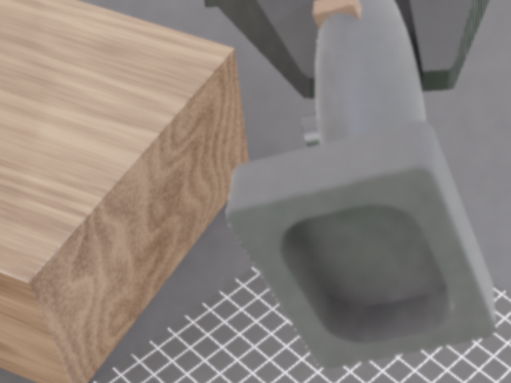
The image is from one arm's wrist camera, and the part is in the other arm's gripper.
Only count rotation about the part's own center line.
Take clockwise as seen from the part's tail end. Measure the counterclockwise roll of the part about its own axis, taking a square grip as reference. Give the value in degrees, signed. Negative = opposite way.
-19
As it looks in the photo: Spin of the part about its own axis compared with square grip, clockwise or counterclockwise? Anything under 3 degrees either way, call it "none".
Counterclockwise
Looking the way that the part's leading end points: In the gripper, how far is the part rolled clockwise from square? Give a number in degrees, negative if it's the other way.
19
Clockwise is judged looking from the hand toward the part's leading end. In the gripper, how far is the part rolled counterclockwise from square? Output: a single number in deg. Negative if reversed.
-19
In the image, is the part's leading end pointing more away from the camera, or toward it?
Toward
